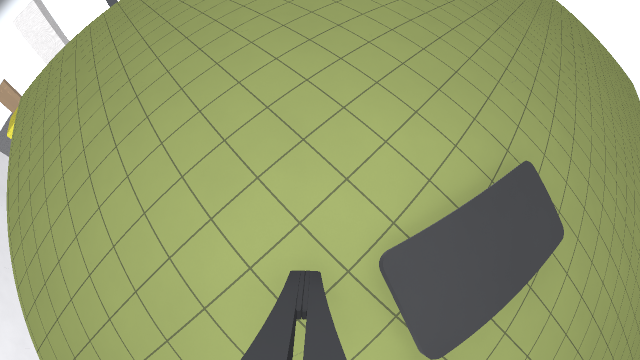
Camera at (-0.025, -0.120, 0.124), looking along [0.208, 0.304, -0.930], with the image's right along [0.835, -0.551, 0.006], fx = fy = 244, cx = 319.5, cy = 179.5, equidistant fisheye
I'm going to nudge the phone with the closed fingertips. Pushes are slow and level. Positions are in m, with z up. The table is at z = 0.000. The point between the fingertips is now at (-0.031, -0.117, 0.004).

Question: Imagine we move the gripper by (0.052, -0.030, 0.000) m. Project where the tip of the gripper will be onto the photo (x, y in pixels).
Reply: (423, 262)

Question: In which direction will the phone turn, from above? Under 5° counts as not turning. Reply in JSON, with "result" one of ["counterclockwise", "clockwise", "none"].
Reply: {"result": "none"}
